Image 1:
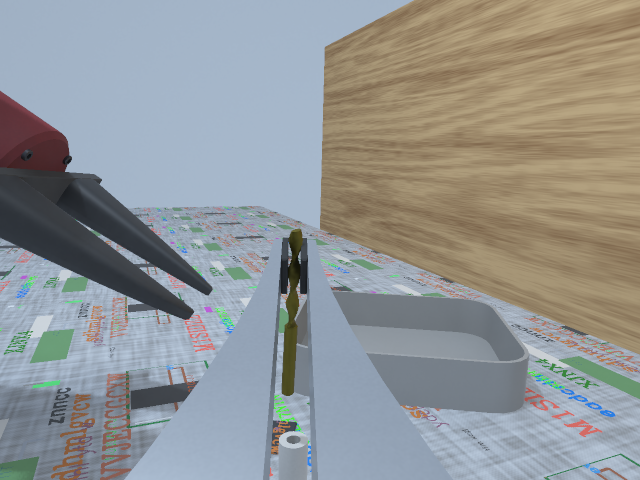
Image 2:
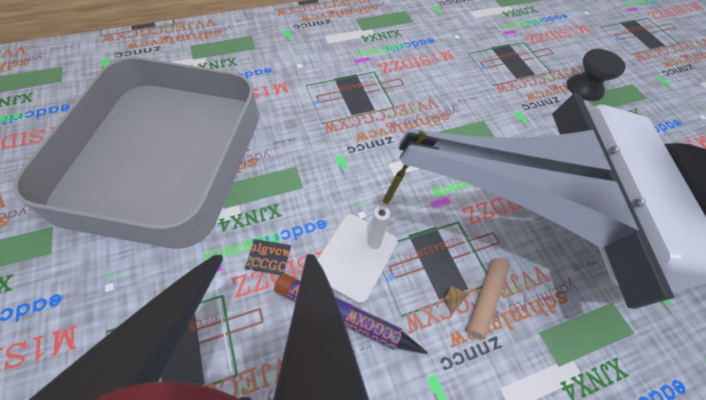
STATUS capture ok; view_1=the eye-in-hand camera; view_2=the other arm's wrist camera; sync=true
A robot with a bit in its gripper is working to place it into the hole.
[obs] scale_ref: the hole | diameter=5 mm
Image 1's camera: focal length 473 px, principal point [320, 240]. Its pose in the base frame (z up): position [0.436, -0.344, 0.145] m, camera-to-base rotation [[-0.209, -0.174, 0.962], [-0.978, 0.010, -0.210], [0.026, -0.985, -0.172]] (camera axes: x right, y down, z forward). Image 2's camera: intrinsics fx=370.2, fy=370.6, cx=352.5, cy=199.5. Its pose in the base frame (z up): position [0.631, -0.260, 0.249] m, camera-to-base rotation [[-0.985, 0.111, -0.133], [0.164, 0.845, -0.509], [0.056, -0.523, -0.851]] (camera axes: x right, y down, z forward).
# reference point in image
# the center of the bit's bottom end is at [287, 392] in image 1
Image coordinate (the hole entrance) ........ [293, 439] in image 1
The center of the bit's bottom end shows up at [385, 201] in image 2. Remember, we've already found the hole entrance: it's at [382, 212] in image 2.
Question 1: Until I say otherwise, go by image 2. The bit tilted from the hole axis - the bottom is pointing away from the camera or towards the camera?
towards
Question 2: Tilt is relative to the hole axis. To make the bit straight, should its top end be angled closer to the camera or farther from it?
It should be angled closer to the camera.
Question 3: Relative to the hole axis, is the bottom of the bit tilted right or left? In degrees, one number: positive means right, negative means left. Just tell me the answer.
-8.7
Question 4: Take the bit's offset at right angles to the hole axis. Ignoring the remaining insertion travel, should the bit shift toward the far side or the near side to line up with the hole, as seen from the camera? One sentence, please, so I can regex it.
It should shift toward the far side.
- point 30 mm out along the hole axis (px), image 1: [295, 358]
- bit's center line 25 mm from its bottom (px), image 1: [291, 328]
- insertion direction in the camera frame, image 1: [-0.03, 0.98, 0.17]
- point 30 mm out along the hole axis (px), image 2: [388, 186]
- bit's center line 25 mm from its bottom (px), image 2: [399, 176]
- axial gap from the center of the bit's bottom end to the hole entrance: 17 mm
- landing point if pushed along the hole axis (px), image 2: [382, 216]
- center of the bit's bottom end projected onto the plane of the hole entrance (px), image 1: [286, 439]
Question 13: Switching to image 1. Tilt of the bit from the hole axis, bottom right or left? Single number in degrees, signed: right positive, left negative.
-1.9
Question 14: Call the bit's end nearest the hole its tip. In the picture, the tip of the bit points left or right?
left
